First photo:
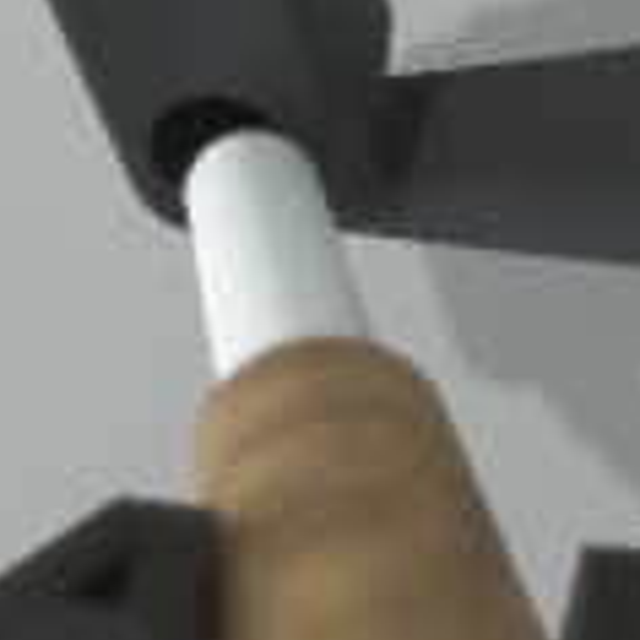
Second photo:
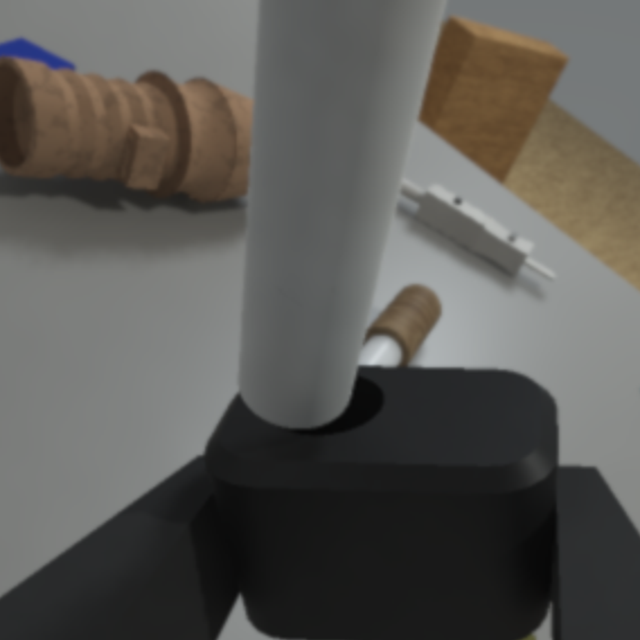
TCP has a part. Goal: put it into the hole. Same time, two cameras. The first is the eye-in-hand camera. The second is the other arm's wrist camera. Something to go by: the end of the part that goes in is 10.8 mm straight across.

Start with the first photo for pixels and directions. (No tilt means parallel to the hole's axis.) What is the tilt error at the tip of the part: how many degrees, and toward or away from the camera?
24° away from the camera

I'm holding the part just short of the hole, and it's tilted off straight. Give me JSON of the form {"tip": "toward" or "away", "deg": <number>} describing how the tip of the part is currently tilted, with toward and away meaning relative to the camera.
{"tip": "away", "deg": 24}

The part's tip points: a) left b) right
a

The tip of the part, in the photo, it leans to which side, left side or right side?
left

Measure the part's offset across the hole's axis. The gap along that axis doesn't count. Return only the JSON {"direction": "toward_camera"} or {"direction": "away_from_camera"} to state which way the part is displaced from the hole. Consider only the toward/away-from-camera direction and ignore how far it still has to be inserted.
{"direction": "away_from_camera"}

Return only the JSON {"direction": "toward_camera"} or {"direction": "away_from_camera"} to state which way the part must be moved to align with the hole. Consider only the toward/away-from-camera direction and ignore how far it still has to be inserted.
{"direction": "toward_camera"}

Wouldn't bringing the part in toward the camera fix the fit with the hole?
Yes

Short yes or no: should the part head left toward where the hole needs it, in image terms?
Yes
